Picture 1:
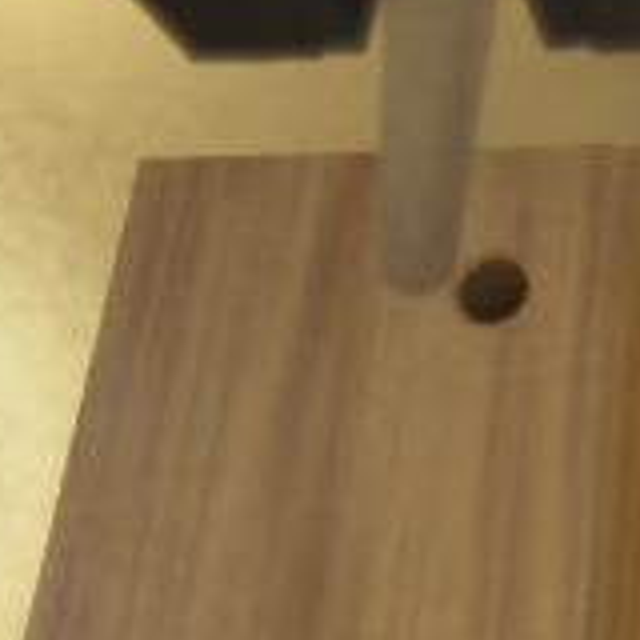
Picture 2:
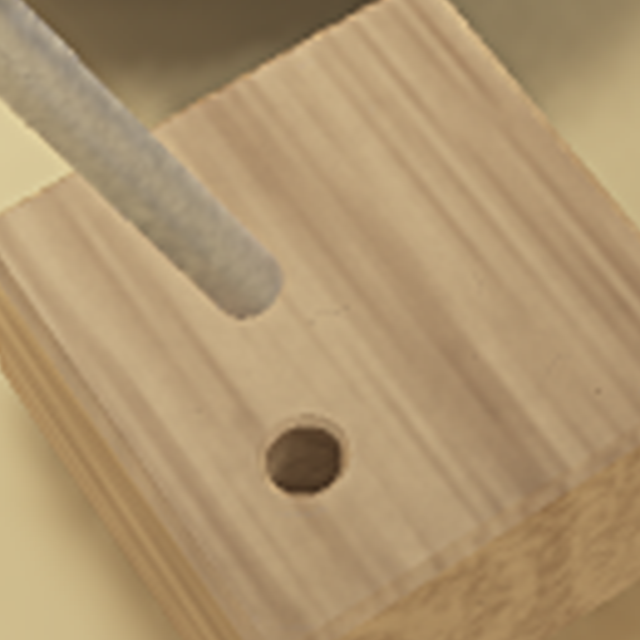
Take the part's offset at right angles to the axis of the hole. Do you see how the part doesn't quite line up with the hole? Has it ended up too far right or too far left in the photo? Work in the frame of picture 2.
It's ended up too far left.

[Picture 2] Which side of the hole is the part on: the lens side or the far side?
the far side

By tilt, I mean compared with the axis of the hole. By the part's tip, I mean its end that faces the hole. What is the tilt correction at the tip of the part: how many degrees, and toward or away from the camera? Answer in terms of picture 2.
4° toward the camera

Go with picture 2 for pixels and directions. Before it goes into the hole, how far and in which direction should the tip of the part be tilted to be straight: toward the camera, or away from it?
4° toward the camera

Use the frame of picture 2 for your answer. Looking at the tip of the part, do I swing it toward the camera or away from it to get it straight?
Toward

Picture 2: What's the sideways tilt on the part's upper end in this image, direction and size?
Left, 19°
